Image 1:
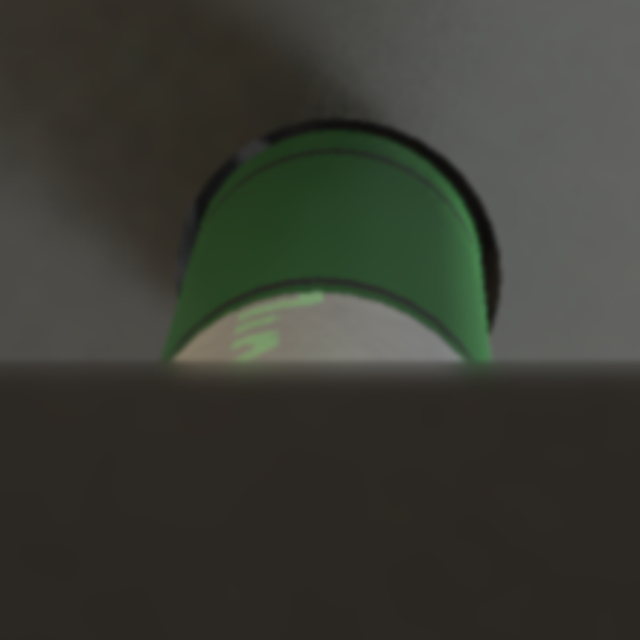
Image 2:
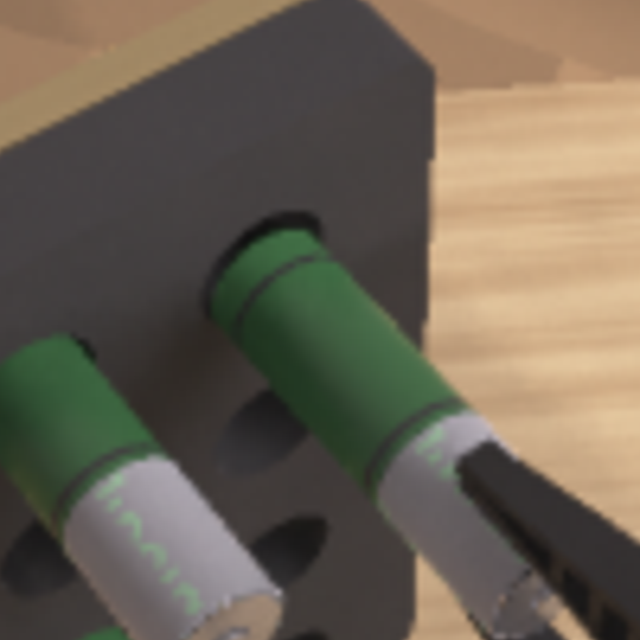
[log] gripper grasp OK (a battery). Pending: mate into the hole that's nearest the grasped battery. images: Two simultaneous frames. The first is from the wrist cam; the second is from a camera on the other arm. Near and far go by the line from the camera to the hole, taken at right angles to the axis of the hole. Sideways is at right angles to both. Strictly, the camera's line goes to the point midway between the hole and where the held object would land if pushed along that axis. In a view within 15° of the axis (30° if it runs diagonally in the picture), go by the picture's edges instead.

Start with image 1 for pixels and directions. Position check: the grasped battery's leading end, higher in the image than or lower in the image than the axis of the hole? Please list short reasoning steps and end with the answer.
Leading end at (337, 269), hole at (338, 278)
Gap along the axis ≈ 1.2 mm
Pushed straight in, it lands at (337, 263)
Its miss has a component of 14.8 px up in the image
Scale that way ≈ 19.21 px/mm
Offset = 14.8 / 19.21 = 0.8 mm
=> higher
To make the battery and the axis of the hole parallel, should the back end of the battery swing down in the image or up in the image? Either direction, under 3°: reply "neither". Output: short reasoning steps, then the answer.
Leading end at (337, 269)
10 mm back along its center line: (332, 323)
If it were straight, that would be at (330, 323)
The difference has a component of 0.1 px down in the image
At about 20.76 px/mm, that's 0.1 / 20.76 = 0.0 mm
Its back end leans asin(0.0 / 10) = 0° that way
=> neither
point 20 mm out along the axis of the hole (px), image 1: (324, 396)
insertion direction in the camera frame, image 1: [0.01, -0.23, 0.97]
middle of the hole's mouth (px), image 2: (263, 269)
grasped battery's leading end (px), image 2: (263, 279)
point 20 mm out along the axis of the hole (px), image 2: (369, 387)
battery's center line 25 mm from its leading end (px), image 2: (398, 428)
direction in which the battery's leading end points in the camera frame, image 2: [-0.58, -0.63, 0.51]
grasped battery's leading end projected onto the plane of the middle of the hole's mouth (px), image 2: (257, 272)
